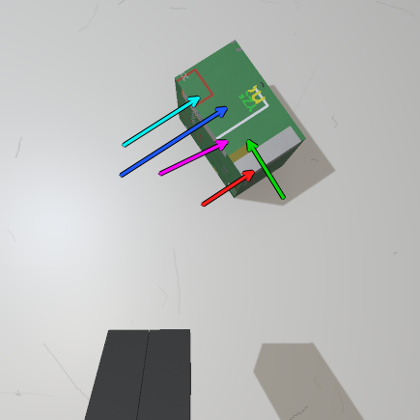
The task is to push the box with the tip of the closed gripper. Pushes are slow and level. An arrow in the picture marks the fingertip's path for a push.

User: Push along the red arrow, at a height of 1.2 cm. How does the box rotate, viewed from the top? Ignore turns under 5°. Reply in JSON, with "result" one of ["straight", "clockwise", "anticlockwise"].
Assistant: {"result": "anticlockwise"}
